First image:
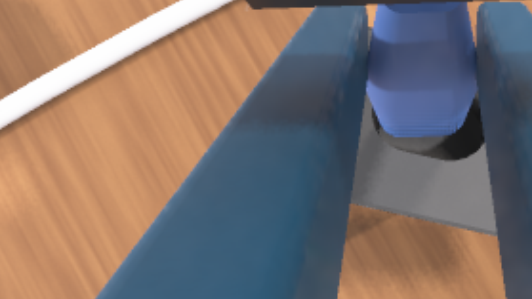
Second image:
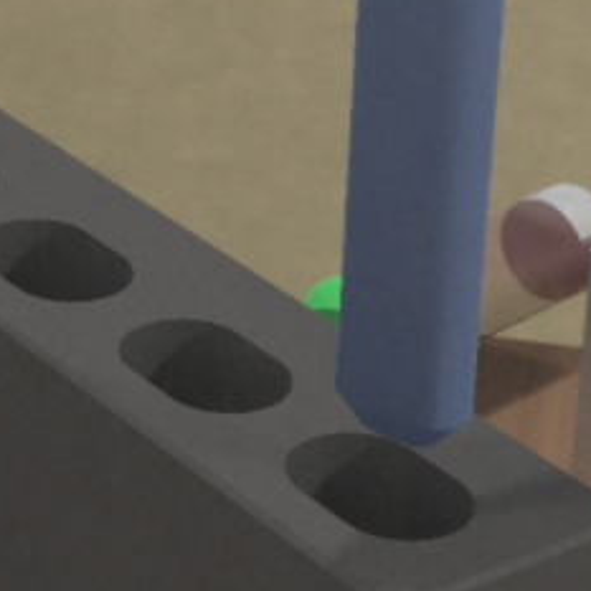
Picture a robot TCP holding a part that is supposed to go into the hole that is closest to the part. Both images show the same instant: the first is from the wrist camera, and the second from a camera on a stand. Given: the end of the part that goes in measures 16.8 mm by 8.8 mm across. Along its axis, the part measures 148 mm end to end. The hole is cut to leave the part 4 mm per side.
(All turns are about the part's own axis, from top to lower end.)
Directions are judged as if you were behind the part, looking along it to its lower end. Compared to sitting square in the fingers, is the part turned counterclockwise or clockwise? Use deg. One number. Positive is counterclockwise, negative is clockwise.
3

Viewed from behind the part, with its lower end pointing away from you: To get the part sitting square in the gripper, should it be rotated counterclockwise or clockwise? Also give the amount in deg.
3° clockwise
